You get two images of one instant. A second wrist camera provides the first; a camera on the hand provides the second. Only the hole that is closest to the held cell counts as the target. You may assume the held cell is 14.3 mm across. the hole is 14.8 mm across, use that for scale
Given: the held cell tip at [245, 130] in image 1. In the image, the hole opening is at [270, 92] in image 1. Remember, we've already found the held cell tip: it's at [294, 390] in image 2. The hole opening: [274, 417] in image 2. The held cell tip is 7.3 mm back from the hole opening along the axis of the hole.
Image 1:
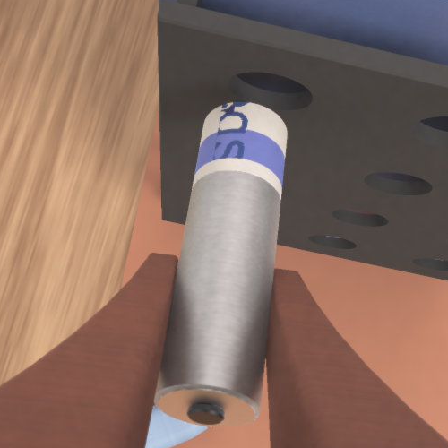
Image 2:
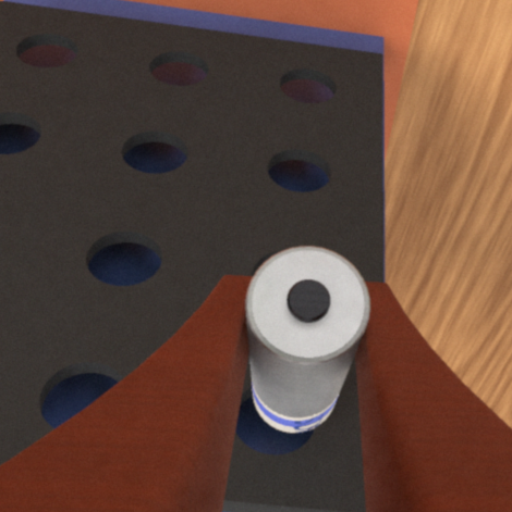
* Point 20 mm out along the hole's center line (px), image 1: [248, 203]
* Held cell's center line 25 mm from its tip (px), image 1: [228, 252]
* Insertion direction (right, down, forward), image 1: [0.19, -0.96, 0.21]
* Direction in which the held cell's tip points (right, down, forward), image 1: [0.10, -0.82, 0.56]
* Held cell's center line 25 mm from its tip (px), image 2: [300, 355]
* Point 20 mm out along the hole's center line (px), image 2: [284, 350]
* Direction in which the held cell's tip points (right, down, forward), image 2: [-0.08, 0.35, 0.93]
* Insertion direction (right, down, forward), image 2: [-0.14, 0.67, 0.73]
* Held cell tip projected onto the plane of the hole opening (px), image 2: [290, 413]
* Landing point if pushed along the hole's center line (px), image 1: [253, 90]

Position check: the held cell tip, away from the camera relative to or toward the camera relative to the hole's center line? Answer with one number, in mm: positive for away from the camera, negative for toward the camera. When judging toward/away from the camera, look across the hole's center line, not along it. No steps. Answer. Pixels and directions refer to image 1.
0.9

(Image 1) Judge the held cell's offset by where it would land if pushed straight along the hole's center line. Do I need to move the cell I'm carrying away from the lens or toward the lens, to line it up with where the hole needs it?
I need to move it toward the lens.

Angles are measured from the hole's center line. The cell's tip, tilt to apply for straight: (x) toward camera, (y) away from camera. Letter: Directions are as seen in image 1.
x

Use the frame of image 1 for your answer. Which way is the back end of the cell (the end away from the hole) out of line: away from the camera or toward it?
Toward it

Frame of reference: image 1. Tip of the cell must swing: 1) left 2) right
2
